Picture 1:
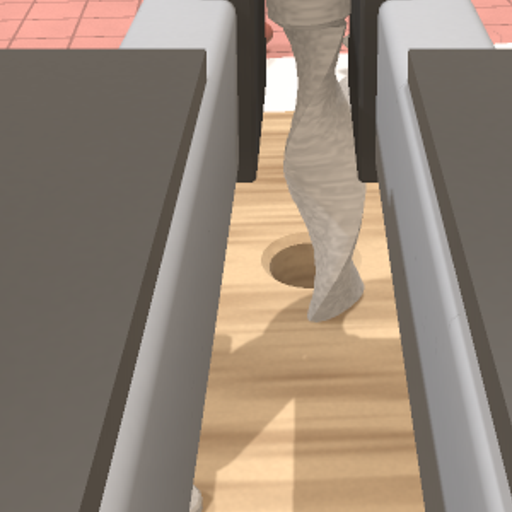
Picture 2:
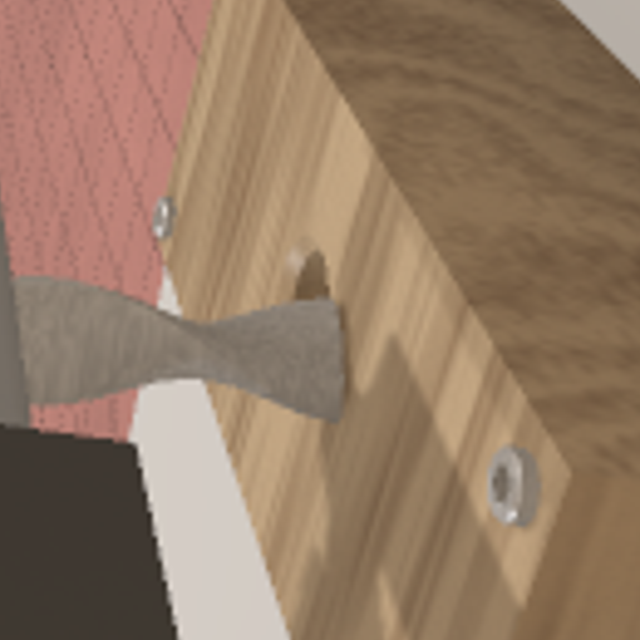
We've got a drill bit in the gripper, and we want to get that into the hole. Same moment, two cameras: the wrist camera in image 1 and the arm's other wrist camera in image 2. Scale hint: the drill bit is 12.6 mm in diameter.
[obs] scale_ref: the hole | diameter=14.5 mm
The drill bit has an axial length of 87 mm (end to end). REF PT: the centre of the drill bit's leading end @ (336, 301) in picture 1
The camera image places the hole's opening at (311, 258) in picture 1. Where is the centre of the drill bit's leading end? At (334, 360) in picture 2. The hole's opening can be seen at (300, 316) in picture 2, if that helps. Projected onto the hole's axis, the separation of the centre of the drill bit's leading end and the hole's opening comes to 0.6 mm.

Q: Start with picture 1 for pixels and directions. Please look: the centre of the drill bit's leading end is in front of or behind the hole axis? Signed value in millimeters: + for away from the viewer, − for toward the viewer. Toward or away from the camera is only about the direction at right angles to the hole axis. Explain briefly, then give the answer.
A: Picture 1: leading end at (336, 301), hole at (311, 258)
Picture 2: leading end at (334, 360), hole at (300, 316)
Let g be the gap along the axis, d the offset away from picture 1's camera, and s the offset to the right in picture 1
s ≈ 4.1 mm
In picture 1 it looks -6.5 mm out along the axis: 0.84 g + 0.54 d - 0.01 s = -6.5
In picture 2 it looks 3.8 mm across the axis (down is positive): -0.56 d - 0.83 s = 3.8
Solving: g = 0.6 mm, d = -12.9 mm
Final answer: -12.9
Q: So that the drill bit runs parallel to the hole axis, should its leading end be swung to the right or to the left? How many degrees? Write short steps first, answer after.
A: Leading end at (336, 301)
30 mm back along its center line: (321, 129)
If it were straight, that would be at (337, 128)
The difference has a component of 16.9 px to the left
At about 6.64 px/mm, that's 16.9 / 6.64 = 2.5 mm
Its tail end leans asin(2.5 / 30) = 5° that way, so its leading end points to the right
Final answer: Left, 5°
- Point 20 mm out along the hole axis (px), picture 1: (311, 152)
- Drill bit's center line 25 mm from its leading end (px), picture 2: (85, 343)
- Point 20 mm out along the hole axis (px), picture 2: (117, 290)
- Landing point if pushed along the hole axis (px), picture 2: (339, 360)
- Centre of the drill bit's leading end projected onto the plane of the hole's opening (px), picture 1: (336, 304)
